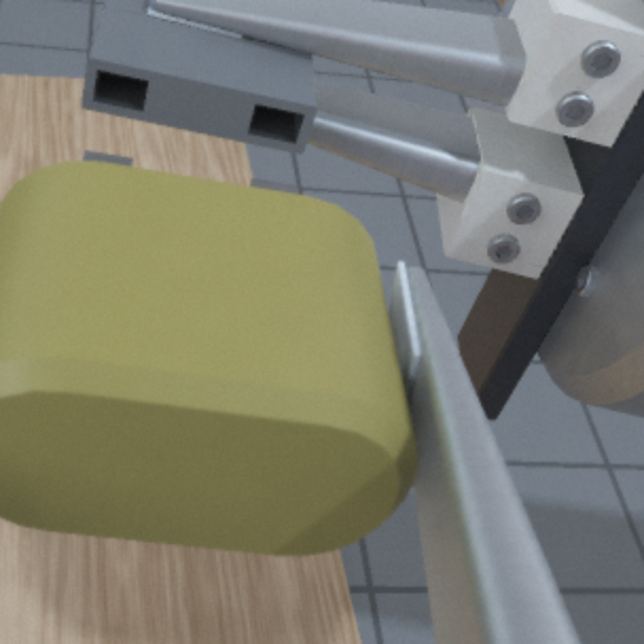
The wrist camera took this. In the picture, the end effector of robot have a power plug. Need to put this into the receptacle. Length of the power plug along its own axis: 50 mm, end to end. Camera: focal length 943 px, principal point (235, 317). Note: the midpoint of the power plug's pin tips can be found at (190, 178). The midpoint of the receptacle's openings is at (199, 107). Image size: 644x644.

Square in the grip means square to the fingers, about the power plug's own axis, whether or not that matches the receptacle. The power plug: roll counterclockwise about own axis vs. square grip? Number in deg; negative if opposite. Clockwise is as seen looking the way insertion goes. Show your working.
Across its tip, its midline runs from (83, 160) to (294, 195)
Square in the fingers, that would run from (83, 177) to (297, 180)
So it's rolled about 10° clockwise
Final answer: -10
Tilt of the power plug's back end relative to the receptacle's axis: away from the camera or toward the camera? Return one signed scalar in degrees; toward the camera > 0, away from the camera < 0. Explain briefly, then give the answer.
Tip at (190, 178)
50 mm back along its center line: (181, 479)
If it were straight, that would be at (160, 470)
The difference has a component of 7.3 px away from the camera
At about 7.02 px/mm, that's 7.3 / 7.02 = 1.0 mm
Its back end leans asin(1.0 / 50) = 1° that way, so its tip points toward the camera
Final answer: -1
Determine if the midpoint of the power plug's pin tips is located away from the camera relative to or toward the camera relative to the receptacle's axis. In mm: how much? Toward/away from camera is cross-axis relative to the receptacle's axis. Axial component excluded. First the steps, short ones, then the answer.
Tip at (190, 178), receptacle at (199, 107)
Gap along the axis ≈ 11.7 mm
Pushed straight in, it lands at (194, 134)
Its miss has a component of 26.8 px away from the camera
Scale that way ≈ 6.36 px/mm
Offset = 26.8 / 6.36 = 4.2 mm
Final answer: away, 4.2 mm
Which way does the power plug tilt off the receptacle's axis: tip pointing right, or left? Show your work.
Tip at (190, 178)
50 mm back along its center line: (181, 479)
If it were straight, that would be at (160, 470)
The difference has a component of 21.4 px right
At about 10.83 px/mm, that's 21.4 / 10.83 = 2.0 mm
Its back end leans asin(2.0 / 50) = 2° that way, so its tip points left
Final answer: left
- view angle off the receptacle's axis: 28 degrees
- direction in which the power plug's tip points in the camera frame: [-0.02, -0.67, 0.74]
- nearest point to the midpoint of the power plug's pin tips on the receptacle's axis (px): (194, 151)
